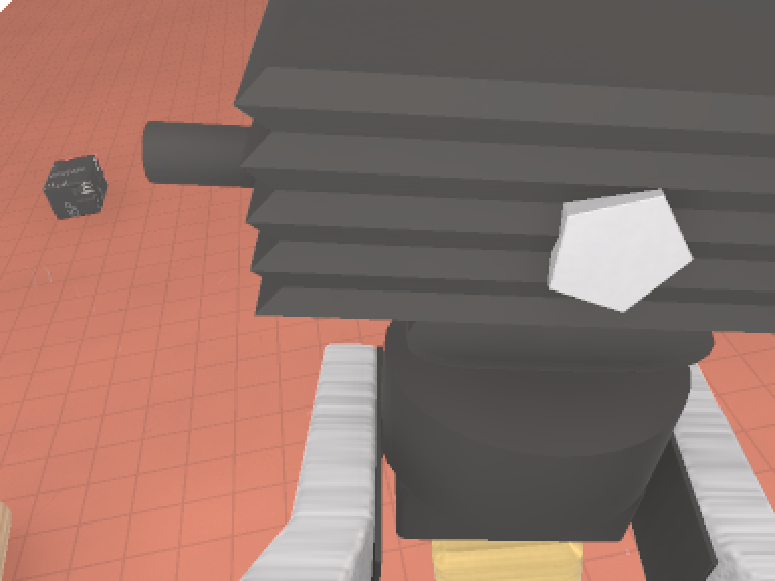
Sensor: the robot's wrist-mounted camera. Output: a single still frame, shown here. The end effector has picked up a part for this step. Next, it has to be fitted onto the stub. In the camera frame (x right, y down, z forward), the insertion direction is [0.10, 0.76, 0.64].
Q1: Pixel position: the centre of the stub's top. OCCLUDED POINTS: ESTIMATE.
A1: [505, 529]

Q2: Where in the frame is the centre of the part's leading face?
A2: [503, 482]

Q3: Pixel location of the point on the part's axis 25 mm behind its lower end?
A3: [538, 345]

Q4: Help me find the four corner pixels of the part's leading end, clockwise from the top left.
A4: [394, 428], [595, 433], [624, 543], [395, 540]

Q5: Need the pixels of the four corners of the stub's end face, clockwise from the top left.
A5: [443, 516], [562, 506], [570, 542], [445, 552]

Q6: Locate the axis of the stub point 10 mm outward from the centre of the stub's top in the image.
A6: [503, 484]

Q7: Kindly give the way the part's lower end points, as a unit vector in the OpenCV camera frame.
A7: [-0.07, 0.73, 0.68]

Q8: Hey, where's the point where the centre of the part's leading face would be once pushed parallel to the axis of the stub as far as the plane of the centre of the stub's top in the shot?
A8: [504, 528]

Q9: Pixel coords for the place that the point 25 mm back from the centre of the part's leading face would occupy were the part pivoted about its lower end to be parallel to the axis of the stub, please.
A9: [498, 338]

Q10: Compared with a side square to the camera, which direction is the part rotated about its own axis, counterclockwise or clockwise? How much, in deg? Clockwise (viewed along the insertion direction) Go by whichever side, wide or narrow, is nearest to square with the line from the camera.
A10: 19° counterclockwise

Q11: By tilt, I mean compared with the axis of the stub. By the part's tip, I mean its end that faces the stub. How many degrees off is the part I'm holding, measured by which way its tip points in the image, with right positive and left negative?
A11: -10°

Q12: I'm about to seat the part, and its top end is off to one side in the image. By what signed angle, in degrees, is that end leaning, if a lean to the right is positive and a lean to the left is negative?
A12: 10°

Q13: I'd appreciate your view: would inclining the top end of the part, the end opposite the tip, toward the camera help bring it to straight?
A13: No

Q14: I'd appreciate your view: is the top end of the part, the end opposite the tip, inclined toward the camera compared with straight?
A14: Yes
